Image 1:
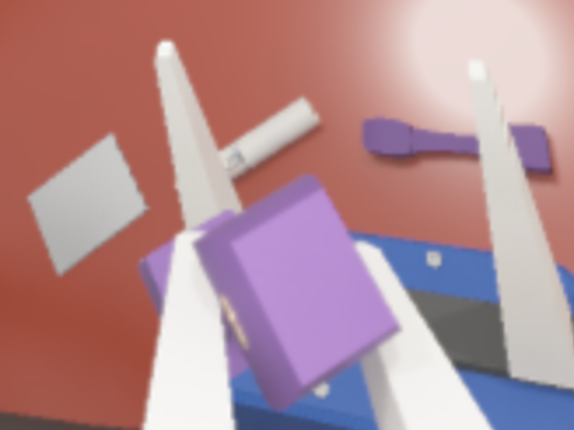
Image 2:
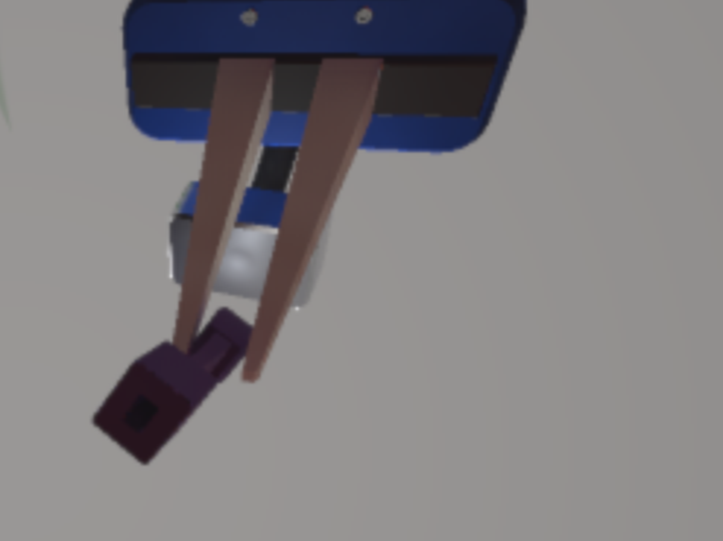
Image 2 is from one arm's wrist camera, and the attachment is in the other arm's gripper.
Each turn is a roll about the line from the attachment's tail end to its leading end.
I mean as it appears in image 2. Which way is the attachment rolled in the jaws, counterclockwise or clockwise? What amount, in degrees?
Clockwise, 29°

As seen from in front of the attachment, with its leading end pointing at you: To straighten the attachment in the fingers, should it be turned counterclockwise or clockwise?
Counterclockwise

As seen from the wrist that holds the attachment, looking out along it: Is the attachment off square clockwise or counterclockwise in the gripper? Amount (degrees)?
Counterclockwise, 29°
